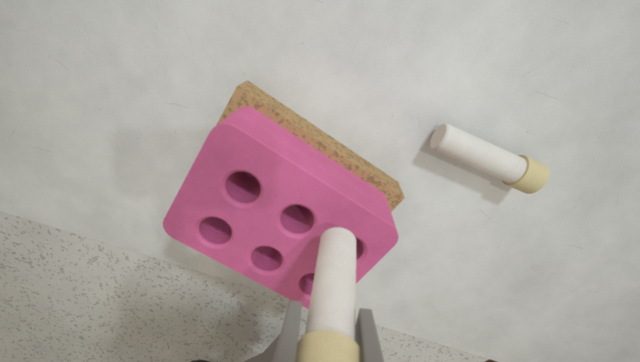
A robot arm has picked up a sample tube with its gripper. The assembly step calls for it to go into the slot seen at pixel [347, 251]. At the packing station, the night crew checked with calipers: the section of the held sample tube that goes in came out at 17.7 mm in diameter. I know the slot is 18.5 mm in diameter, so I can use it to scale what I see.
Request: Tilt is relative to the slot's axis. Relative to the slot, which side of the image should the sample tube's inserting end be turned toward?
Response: Left

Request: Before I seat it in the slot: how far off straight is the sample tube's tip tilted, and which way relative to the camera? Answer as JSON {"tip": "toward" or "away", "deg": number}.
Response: {"tip": "toward", "deg": 3.2}

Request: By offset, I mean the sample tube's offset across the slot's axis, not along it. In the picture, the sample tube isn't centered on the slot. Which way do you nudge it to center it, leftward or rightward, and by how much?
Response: Rightward, 4.3 mm

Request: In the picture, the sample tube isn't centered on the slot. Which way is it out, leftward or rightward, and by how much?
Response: Leftward, 4.3 mm

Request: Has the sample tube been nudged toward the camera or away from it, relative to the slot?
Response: Toward it

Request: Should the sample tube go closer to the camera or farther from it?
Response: Farther
